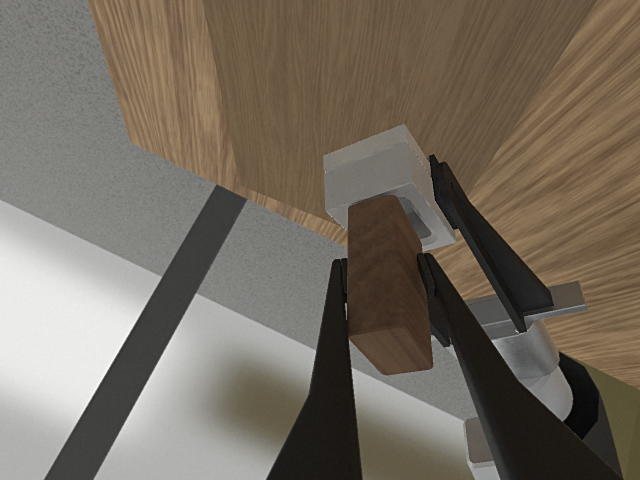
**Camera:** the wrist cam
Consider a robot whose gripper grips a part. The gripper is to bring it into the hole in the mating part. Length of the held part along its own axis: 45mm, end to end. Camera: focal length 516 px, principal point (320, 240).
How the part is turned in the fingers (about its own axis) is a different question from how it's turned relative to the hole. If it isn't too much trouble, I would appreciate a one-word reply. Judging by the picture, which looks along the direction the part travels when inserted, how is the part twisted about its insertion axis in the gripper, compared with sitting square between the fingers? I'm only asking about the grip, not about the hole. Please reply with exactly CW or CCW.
CCW
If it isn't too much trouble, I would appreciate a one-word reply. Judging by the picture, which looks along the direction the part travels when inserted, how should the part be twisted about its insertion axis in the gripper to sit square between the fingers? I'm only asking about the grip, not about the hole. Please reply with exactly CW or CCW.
CW
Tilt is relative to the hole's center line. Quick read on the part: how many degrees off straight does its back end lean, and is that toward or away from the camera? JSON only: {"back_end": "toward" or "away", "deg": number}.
{"back_end": "toward", "deg": 7}
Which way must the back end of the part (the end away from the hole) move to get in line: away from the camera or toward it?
Away from the camera
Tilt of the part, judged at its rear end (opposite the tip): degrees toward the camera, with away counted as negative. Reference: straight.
7°
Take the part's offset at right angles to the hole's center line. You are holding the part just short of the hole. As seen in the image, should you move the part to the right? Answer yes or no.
Yes
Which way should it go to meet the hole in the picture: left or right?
Right
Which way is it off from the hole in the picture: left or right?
Left
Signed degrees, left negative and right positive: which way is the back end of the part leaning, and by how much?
-3°
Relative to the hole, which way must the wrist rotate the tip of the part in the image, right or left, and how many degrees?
Left, 3 degrees
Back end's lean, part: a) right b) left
b
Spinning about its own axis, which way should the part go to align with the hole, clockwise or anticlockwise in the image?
It should go anticlockwise.
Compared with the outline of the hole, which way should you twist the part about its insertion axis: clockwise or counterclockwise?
Twist it counterclockwise.
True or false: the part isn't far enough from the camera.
True
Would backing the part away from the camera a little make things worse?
No
